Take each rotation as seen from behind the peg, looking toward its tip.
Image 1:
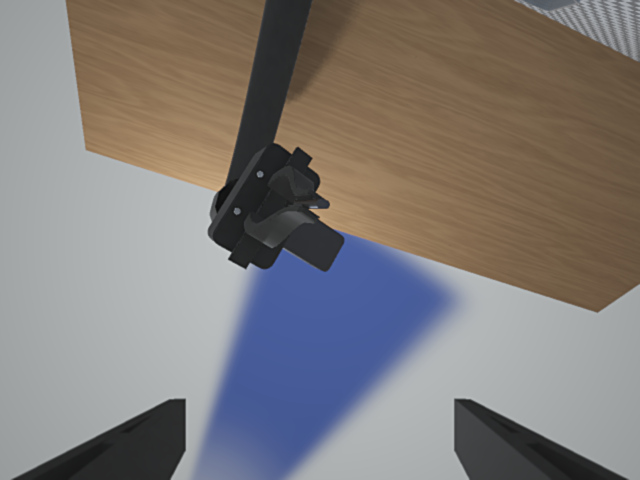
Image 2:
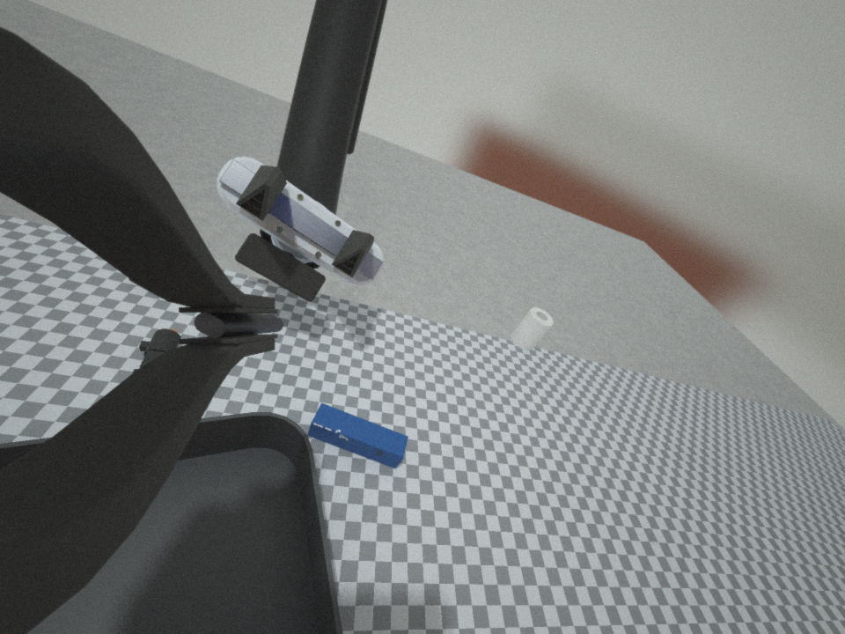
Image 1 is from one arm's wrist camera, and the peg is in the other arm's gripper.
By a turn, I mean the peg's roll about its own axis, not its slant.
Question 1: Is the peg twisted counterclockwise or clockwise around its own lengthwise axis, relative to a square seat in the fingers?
Clockwise
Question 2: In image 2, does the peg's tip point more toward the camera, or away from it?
Away
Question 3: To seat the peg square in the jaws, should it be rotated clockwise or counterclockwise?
Counterclockwise
